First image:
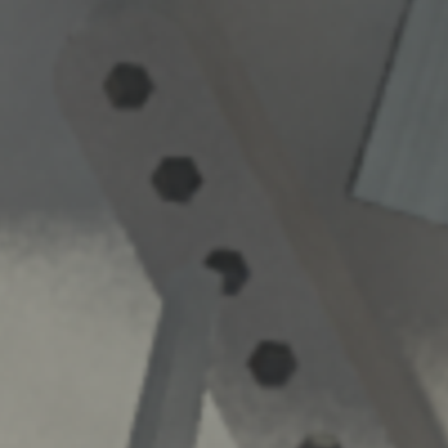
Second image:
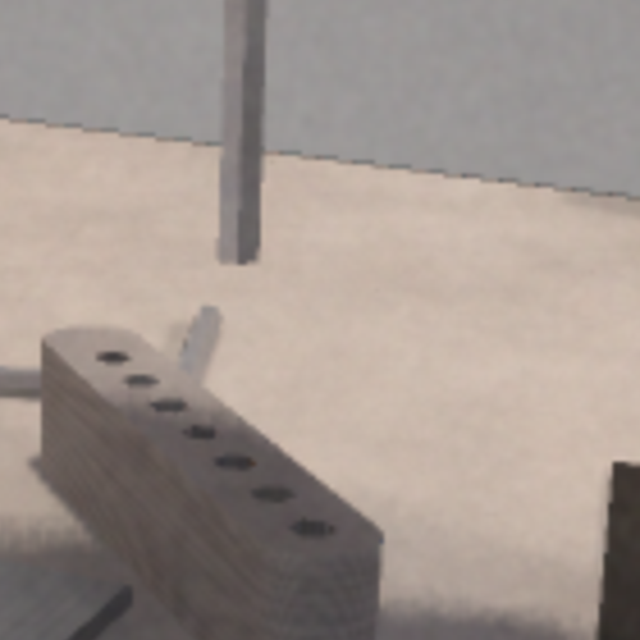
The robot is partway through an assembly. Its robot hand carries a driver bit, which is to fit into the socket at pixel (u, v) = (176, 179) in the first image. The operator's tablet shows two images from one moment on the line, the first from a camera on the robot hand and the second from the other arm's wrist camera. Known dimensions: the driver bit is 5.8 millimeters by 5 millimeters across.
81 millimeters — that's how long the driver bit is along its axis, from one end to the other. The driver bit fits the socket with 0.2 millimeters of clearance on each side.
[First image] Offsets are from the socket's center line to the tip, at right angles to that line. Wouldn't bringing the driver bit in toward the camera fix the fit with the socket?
No
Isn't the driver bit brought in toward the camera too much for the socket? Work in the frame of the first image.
Yes
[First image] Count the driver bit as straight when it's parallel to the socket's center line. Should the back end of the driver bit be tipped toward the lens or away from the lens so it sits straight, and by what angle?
Toward the lens, 2°
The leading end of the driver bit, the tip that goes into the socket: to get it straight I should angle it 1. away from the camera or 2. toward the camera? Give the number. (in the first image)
1
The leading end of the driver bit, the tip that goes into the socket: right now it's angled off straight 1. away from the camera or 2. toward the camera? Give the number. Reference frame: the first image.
2
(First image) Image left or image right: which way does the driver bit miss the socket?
Image right
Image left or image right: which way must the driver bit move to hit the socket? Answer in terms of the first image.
Image left
